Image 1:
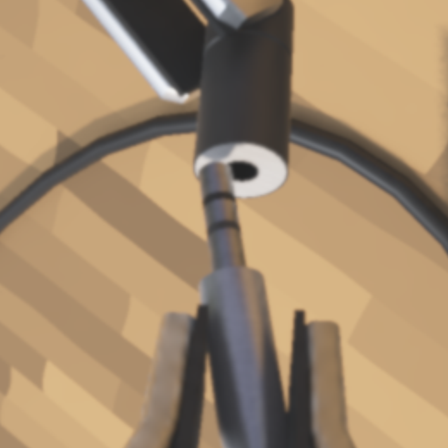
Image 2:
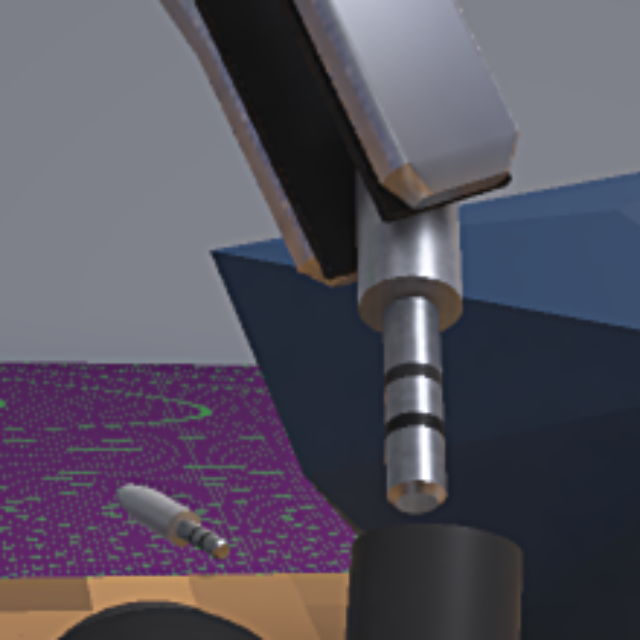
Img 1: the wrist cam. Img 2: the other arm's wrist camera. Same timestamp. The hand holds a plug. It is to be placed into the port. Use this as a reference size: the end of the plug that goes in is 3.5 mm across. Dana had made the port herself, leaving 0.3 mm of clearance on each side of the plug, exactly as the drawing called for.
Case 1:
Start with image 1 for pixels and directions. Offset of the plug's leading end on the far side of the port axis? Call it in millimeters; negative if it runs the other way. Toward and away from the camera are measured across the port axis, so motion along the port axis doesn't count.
-3
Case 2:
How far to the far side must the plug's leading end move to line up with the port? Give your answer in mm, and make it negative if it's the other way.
3
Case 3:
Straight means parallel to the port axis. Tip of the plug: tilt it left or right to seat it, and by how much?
Right by 11°
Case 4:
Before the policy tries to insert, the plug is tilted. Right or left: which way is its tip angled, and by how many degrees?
Left, 11 degrees
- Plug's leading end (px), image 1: (214, 167)
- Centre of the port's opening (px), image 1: (240, 170)
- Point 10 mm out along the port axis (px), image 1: (235, 250)
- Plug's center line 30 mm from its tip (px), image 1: (255, 437)
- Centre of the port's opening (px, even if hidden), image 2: (436, 552)
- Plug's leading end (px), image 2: (417, 503)
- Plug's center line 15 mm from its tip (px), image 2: (410, 294)
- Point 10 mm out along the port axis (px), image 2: (445, 398)
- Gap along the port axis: 2 mm
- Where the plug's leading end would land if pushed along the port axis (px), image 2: (415, 531)
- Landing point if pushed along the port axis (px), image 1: (215, 154)
